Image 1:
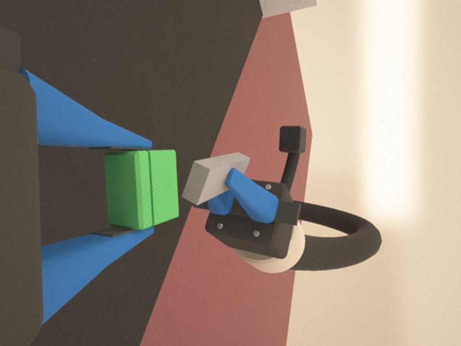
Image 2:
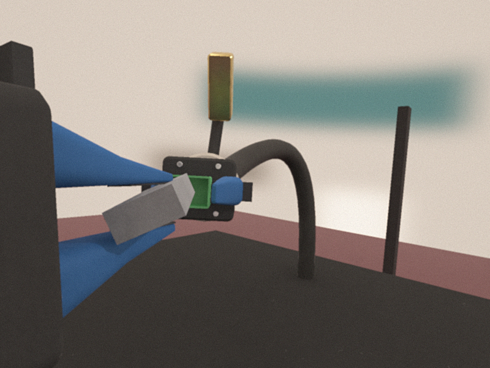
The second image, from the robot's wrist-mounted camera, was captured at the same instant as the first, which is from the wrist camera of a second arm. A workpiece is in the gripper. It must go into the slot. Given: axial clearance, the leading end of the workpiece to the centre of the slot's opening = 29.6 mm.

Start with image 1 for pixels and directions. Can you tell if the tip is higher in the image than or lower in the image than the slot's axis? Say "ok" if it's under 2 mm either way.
lower
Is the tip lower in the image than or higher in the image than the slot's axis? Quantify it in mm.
lower, 4 mm
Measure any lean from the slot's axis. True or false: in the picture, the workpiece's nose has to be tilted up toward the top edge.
True
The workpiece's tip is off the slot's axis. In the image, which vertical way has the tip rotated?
Down
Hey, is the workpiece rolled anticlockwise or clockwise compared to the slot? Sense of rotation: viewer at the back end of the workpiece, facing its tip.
anticlockwise
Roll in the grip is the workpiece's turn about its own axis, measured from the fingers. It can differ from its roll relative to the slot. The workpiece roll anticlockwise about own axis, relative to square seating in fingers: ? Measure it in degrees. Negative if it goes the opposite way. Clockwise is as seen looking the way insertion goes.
21
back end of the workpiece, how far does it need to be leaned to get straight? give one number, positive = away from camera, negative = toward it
-3°
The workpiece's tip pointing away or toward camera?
toward
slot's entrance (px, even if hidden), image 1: (160, 183)
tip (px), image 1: (195, 183)
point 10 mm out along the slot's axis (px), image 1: (172, 181)
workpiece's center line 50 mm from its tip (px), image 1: (228, 171)
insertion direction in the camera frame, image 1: [-0.45, 0.09, -0.89]
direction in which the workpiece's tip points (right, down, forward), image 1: [-0.40, 0.14, -0.91]
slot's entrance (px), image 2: (183, 191)
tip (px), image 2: (170, 191)
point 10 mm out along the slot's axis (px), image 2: (181, 192)
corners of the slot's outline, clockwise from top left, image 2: (160, 175), (208, 178), (207, 206), (158, 204)
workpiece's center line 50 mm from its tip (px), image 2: (155, 204)
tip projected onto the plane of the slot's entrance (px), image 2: (178, 189)
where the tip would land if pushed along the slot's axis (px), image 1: (162, 190)
